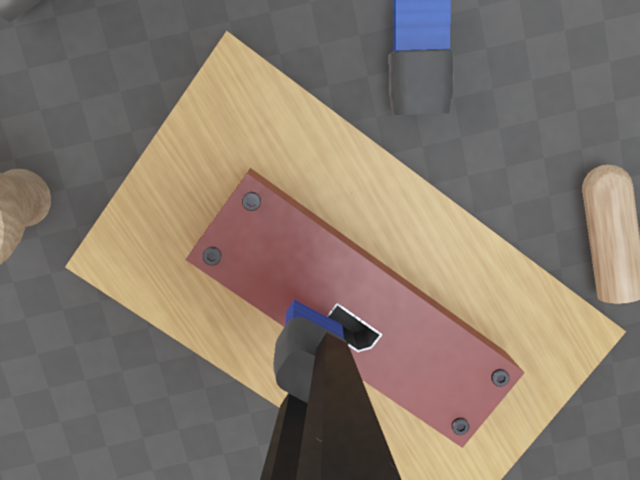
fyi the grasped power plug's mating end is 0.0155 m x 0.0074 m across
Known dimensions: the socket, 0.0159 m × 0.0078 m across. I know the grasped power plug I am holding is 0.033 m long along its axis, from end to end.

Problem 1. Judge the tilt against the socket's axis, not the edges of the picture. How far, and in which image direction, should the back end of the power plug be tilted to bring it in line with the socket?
3° to the right
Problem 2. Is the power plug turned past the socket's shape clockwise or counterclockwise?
counterclockwise
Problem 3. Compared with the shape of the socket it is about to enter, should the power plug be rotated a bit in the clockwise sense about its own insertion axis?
Yes
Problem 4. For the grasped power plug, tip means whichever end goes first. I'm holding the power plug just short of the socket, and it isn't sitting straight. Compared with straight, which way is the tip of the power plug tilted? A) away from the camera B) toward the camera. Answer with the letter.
B
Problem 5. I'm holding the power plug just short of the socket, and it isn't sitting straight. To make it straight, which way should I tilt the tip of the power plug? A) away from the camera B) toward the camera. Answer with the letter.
A
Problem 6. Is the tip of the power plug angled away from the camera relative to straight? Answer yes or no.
no
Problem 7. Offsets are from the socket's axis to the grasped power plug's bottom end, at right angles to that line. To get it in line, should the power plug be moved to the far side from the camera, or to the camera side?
To the far side from the camera, 7.0 mm.
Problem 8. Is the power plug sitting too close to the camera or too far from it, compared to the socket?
Too close
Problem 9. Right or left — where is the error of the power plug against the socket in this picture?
Left
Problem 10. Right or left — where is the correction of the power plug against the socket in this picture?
Right
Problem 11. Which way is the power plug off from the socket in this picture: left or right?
left
